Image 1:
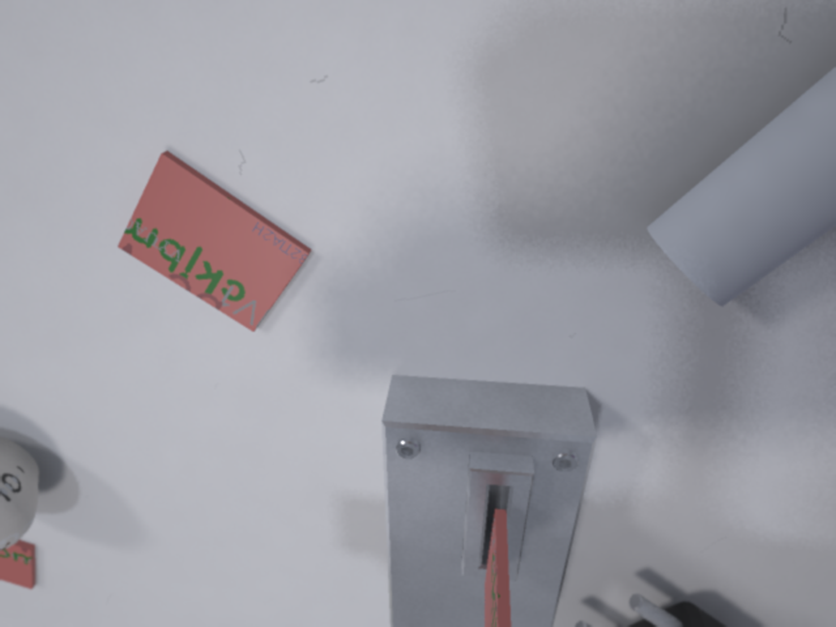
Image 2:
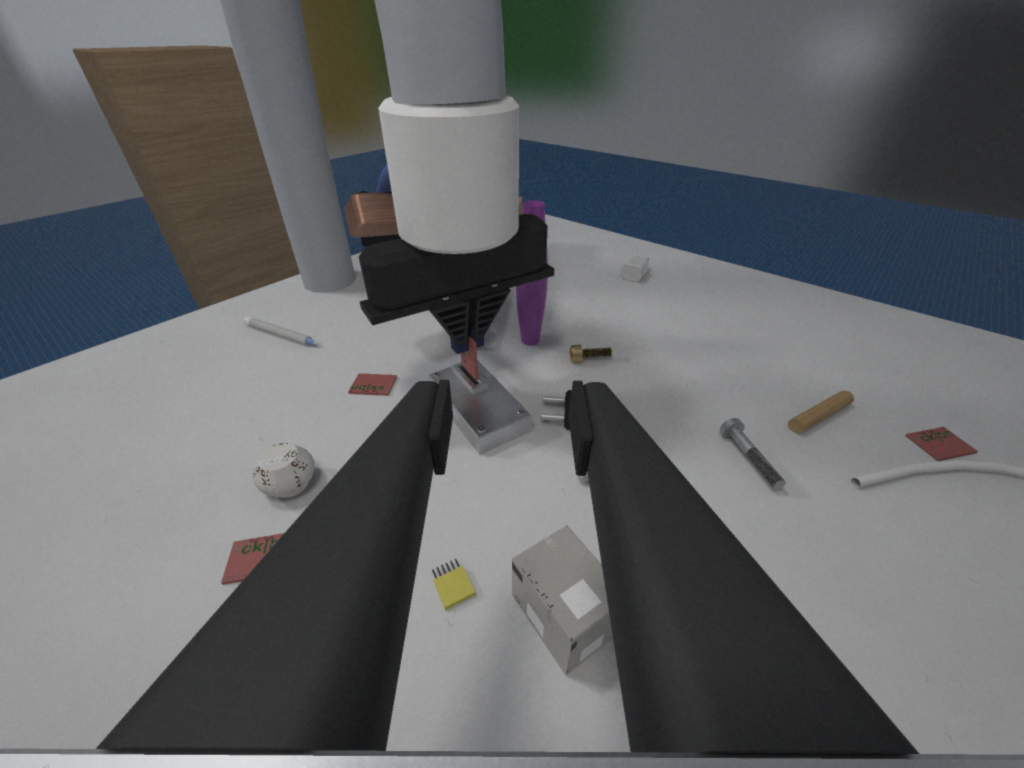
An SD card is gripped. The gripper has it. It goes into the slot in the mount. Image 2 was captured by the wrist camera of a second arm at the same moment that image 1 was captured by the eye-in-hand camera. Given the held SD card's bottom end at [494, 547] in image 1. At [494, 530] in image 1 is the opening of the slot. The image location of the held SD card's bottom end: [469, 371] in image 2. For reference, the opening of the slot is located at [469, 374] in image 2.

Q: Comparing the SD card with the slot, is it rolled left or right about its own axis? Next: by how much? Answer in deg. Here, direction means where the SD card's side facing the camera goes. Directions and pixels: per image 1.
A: 1 degree right

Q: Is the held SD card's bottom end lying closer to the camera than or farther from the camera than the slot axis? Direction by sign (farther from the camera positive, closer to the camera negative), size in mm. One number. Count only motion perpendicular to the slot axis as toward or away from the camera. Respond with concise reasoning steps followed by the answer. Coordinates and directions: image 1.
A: Image 1: leading end at [494, 547], slot at [494, 530]
Image 2: leading end at [469, 371], slot at [469, 374]
Let g be the gap along the axis, d the offset away from image 1's camera, and s the offset to the right in image 1
s ≈ -0.1 mm
In image 1 it looks 3.4 mm out along the axis: 0.79 g + 0.61 d = 3.4
In image 2 it looks 1.7 mm out along the axis: 0.8 g - 0.52 d + 0.3 s = 1.7
Solving: g = 3.1 mm, d = 1.5 mm
Final answer: 1.5

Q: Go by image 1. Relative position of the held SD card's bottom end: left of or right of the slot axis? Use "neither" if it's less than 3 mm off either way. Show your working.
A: Leading end at [494, 547], slot at [494, 530]
Gap along the axis ≈ 3.1 mm
Pushed straight in, it lands at [494, 534]
Its miss has a component of 0.3 px left
Scale that way ≈ 4.82 px/mm
Offset = 0.3 / 4.82 = 0.1 mm
Final answer: neither
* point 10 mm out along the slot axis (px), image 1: [495, 573]
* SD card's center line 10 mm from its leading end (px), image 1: [495, 593]
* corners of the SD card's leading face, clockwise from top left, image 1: [495, 508], [506, 509], [494, 583], [484, 582]
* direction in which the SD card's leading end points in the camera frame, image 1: [0.11, -0.52, 0.85]
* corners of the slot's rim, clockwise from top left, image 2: [458, 366], [463, 364], [479, 382], [474, 384]
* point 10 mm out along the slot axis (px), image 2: [468, 363]
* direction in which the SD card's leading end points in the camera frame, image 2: [0.00, 0.79, 0.62]
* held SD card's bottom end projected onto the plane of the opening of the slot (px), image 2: [470, 375]
